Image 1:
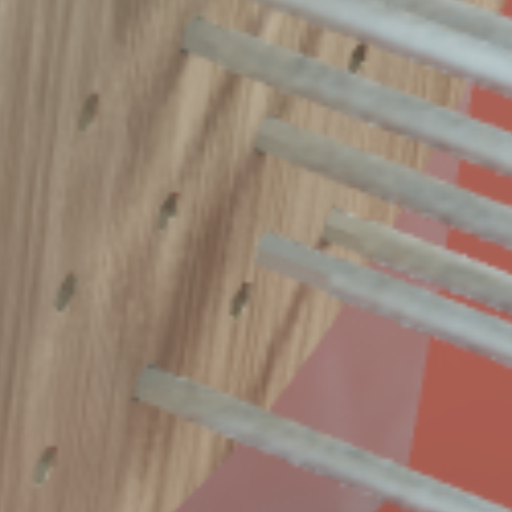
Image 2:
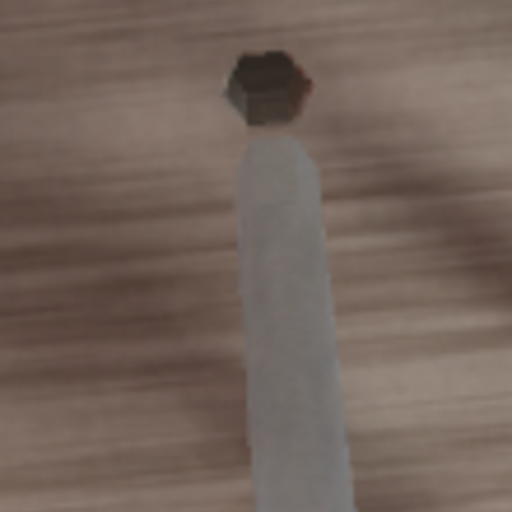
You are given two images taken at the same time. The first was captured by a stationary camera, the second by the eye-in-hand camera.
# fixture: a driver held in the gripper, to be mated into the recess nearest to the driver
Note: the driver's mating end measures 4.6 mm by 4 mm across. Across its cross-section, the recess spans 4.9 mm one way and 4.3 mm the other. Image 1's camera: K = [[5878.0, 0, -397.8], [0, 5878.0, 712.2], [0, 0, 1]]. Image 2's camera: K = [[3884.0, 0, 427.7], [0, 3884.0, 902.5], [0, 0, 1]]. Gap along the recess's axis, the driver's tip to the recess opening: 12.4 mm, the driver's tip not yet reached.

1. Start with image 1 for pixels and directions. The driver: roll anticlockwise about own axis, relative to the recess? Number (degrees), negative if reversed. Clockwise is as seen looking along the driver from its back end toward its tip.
0
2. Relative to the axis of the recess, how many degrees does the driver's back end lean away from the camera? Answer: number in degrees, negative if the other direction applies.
0
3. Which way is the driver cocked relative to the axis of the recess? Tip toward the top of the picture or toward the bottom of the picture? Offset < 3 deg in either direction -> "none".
none
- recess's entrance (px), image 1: (168, 211)
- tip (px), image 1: (261, 247)
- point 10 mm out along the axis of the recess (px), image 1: (243, 241)
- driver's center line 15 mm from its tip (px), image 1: (376, 292)
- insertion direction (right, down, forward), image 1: [-0.82, -0.38, 0.43]
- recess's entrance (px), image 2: (266, 90)
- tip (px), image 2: (275, 169)
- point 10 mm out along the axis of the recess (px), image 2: (271, 153)
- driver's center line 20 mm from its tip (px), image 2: (288, 317)
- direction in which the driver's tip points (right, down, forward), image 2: [-0.06, -0.53, 0.84]
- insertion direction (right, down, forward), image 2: [-0.06, -0.53, 0.85]
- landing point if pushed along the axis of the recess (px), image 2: (268, 90)
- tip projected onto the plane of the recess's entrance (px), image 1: (168, 210)
